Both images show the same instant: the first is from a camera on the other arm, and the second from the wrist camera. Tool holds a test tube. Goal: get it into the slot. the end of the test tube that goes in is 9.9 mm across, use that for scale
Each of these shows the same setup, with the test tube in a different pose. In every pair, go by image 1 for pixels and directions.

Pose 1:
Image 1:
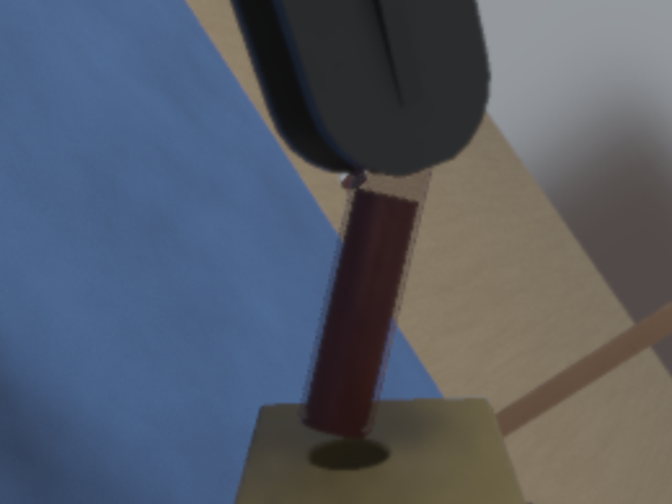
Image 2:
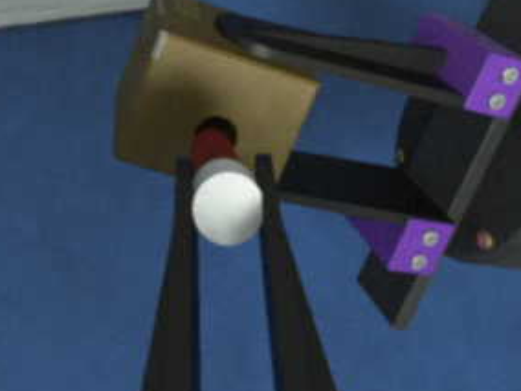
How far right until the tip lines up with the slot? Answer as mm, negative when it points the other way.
1.7
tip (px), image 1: [333, 428]

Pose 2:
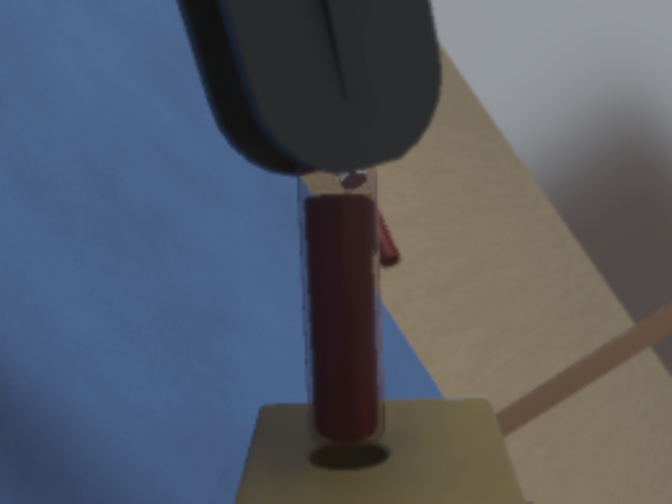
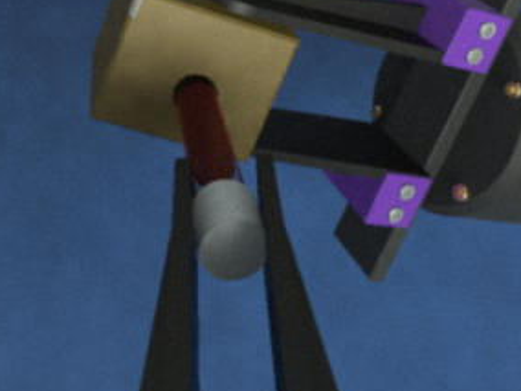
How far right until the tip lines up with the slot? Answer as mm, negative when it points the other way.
0.0
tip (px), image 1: [347, 436]

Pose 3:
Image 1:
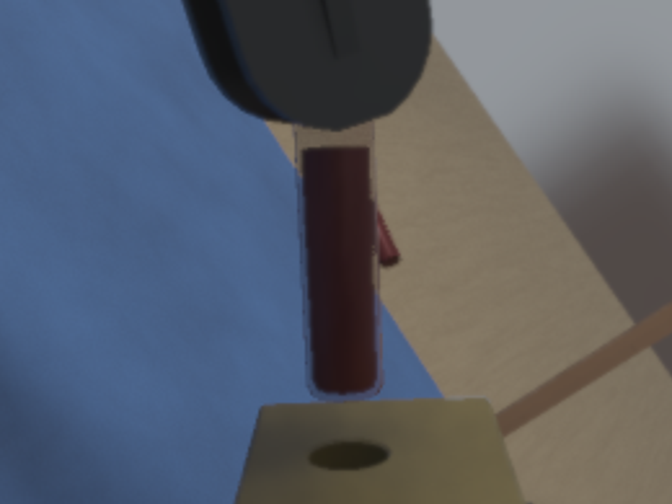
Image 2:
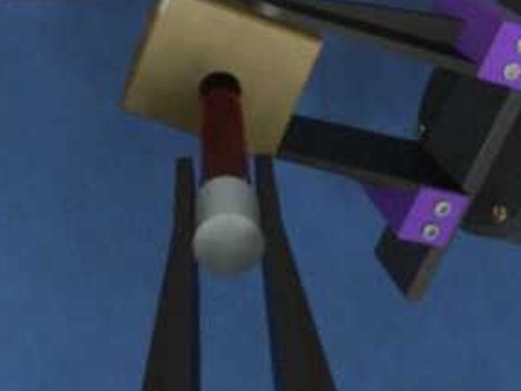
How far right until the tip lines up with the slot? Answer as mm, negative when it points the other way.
0.0
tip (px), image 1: [345, 391]

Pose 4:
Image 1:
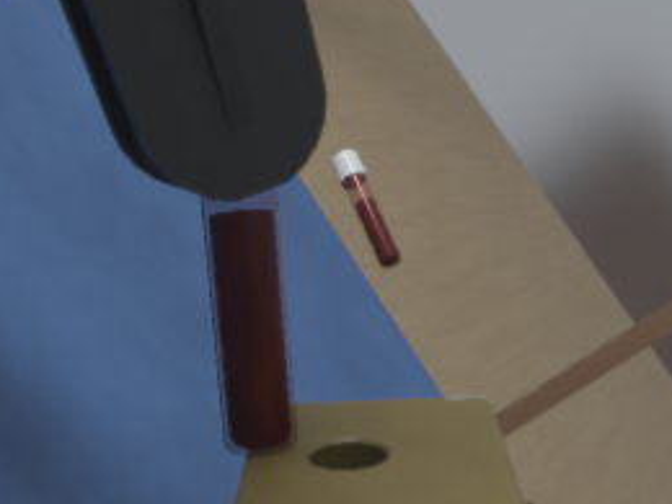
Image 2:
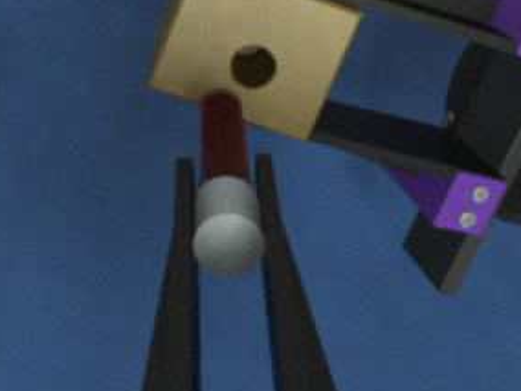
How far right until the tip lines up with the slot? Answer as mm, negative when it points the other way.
11.3
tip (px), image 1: [261, 444]

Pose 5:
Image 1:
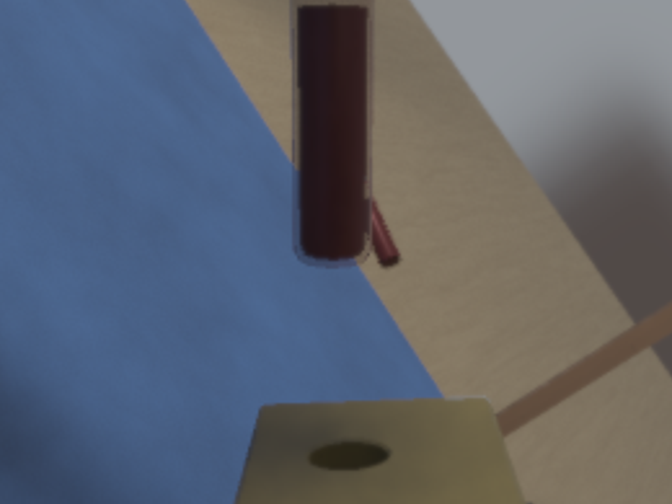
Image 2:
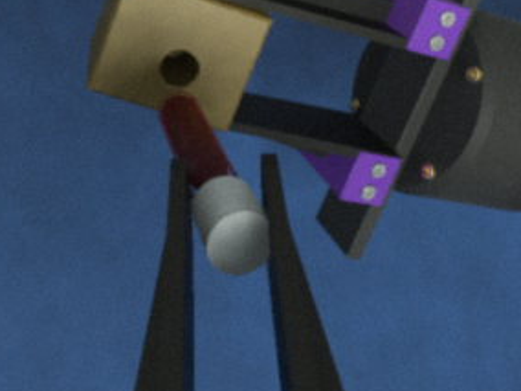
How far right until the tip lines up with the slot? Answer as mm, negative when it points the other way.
0.9
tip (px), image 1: [332, 257]

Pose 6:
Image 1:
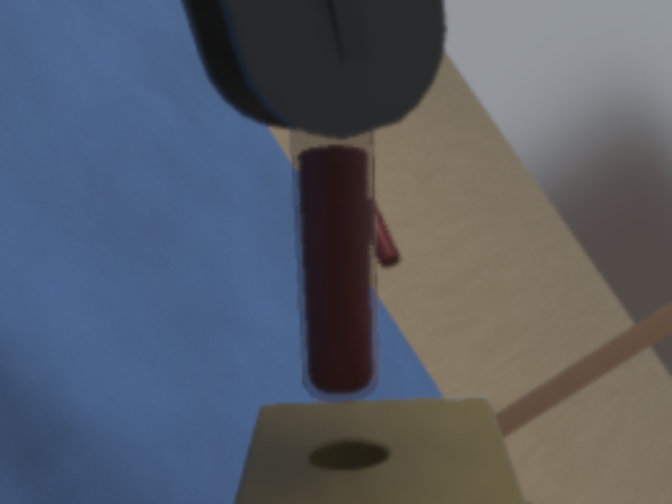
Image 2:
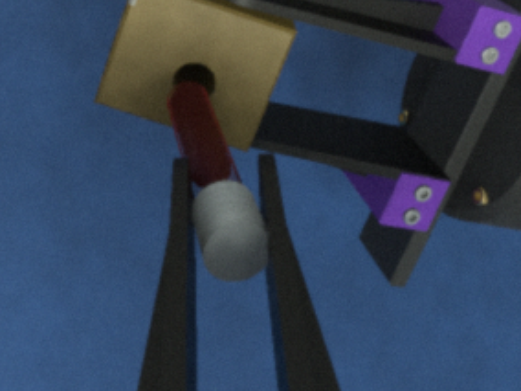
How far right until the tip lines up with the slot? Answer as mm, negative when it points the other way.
0.5
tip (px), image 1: [341, 386]
